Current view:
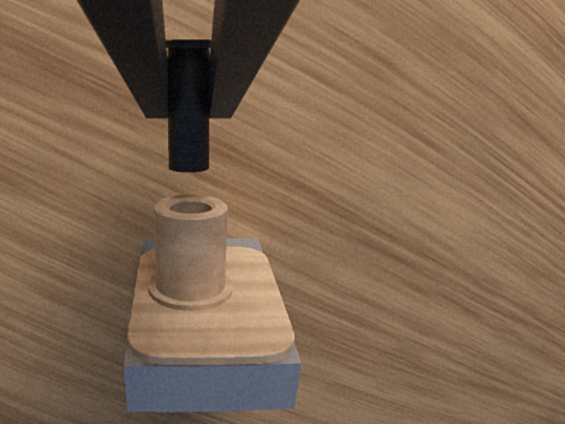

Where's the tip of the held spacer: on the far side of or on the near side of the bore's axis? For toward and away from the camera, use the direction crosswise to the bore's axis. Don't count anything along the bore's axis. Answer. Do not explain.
far side

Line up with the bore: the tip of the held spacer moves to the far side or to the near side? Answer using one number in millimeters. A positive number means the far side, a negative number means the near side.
-5

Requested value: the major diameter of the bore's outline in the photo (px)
42 px

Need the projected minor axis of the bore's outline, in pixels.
14 px

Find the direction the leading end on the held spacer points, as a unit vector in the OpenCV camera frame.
[0.00, 0.96, 0.30]

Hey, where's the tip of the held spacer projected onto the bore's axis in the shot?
[191, 173]

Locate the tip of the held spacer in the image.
[188, 167]

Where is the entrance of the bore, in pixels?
[190, 205]

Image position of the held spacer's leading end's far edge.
[188, 163]

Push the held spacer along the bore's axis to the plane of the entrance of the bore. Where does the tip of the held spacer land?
[188, 198]
